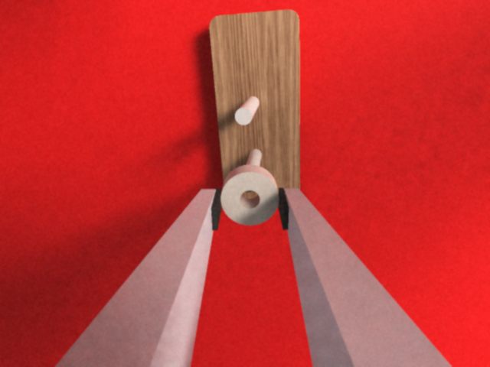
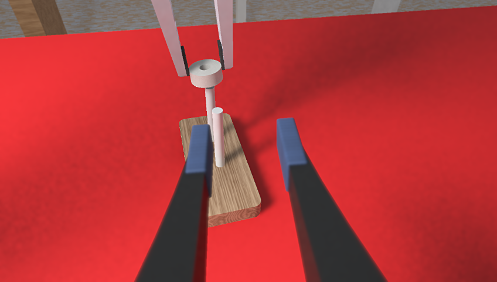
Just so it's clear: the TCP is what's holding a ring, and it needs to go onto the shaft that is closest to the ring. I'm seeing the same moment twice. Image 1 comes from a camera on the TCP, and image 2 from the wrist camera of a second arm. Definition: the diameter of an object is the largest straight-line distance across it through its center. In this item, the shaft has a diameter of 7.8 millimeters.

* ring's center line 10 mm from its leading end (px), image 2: (205, 68)
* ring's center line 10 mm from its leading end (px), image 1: (249, 199)
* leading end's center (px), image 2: (207, 79)
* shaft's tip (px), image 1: (247, 185)
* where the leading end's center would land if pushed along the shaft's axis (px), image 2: (207, 86)
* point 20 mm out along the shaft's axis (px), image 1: (243, 201)
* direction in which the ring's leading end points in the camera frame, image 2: [0.07, 0.74, 0.67]
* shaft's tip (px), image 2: (209, 86)
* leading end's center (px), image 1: (249, 190)
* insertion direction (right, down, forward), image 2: [-0.02, 0.75, 0.67]

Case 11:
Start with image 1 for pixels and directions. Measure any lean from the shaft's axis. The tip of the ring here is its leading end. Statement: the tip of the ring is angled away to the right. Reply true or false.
false

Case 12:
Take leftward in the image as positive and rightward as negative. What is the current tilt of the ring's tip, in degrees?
5°
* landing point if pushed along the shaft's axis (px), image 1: (251, 185)
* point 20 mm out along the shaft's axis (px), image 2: (207, 64)
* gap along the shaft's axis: 7.0 mm
